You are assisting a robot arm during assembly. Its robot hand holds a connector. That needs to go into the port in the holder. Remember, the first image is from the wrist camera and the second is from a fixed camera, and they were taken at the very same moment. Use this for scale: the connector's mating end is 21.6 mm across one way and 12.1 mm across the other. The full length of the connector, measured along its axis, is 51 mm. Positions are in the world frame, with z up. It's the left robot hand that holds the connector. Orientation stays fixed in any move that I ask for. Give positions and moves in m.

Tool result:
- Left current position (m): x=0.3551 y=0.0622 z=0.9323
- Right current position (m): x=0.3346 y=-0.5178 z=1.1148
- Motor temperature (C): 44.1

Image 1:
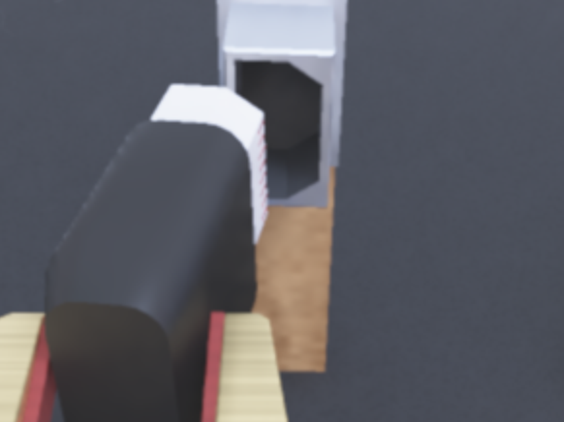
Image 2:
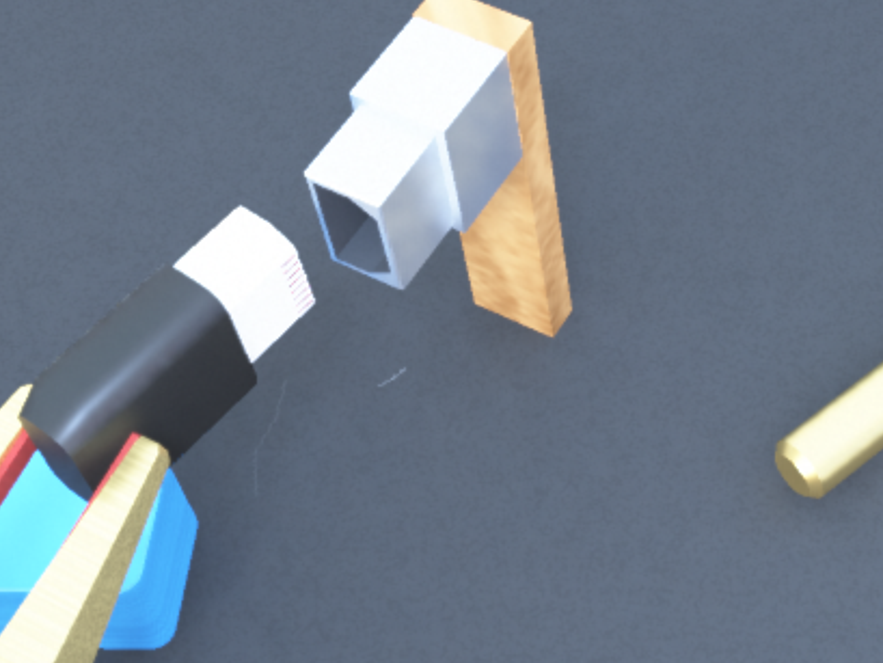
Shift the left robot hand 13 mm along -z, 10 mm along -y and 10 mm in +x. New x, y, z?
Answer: x=0.3651 y=0.0522 z=0.9193
